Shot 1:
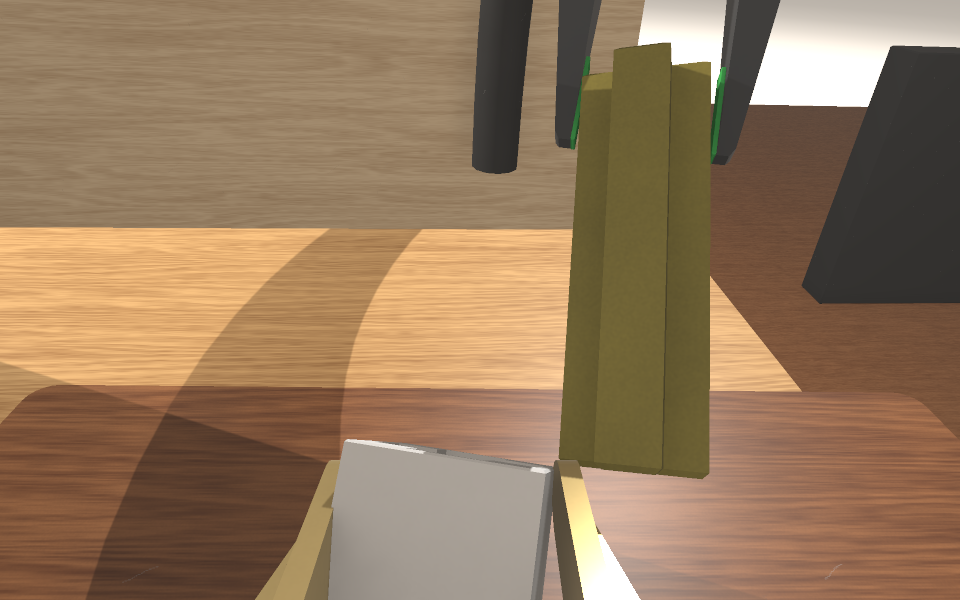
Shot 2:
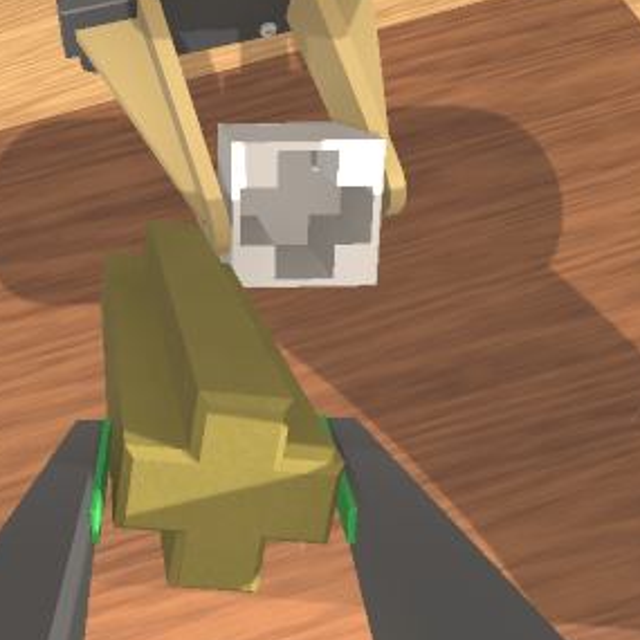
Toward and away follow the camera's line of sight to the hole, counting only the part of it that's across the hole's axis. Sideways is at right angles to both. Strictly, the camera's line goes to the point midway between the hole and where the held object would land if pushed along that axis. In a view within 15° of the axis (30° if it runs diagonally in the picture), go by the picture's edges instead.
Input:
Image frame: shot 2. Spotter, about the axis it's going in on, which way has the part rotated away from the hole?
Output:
Clockwise

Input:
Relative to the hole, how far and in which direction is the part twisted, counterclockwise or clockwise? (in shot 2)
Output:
It's twisted 8° clockwise.

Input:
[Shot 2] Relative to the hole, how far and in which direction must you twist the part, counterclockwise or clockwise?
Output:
Twist it 8° counterclockwise.

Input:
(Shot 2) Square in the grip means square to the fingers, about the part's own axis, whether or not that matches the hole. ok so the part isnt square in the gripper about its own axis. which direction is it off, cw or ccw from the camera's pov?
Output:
cw

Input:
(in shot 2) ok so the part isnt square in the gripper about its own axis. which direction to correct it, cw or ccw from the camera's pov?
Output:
ccw

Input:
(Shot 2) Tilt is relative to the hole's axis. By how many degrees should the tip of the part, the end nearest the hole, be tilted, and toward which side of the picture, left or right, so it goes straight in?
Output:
3° to the right

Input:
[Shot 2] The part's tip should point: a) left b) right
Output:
b

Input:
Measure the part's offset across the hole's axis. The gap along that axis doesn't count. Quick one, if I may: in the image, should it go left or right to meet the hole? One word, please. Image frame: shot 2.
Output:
right
